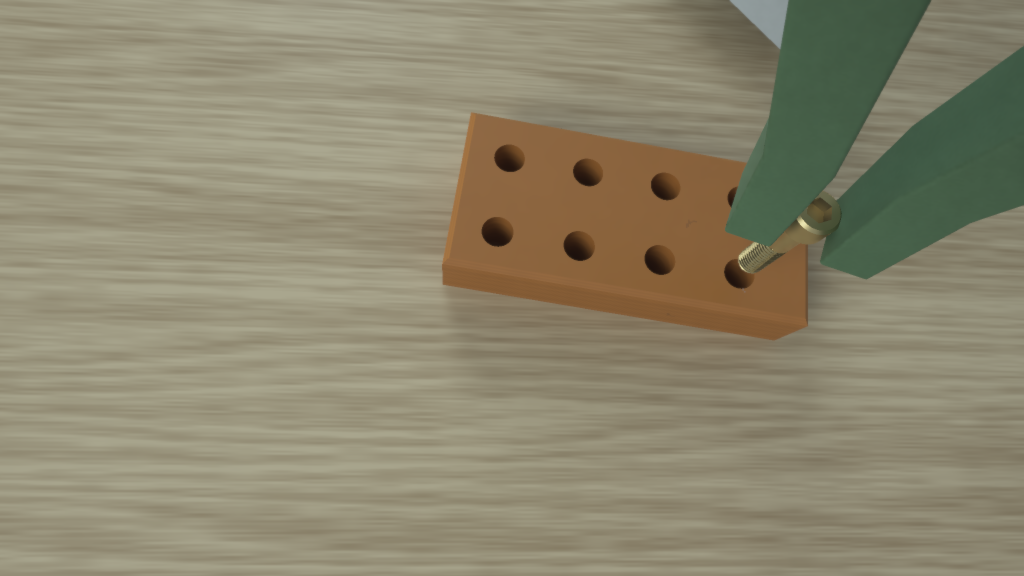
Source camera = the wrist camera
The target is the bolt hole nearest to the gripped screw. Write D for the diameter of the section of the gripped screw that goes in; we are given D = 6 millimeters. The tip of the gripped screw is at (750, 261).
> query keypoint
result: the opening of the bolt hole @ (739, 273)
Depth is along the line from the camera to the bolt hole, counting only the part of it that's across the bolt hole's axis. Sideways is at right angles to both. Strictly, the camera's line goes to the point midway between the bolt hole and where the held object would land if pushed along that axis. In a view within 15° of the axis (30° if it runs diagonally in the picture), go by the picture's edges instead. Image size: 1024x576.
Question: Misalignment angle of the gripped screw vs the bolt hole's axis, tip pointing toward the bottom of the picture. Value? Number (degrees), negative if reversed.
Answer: 0
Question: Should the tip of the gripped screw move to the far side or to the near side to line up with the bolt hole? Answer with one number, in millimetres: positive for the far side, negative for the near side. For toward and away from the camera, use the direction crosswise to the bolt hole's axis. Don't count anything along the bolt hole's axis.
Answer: 0.5
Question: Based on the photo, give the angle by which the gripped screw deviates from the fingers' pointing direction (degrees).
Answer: 7°
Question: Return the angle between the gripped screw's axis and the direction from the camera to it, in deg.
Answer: 32°
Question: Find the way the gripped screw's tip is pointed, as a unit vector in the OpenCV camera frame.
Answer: [-0.09, 0.29, 0.95]
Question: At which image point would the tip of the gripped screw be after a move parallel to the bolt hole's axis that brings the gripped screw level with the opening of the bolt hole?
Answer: (735, 272)
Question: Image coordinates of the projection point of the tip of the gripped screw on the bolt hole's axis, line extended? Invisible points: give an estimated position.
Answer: (754, 263)
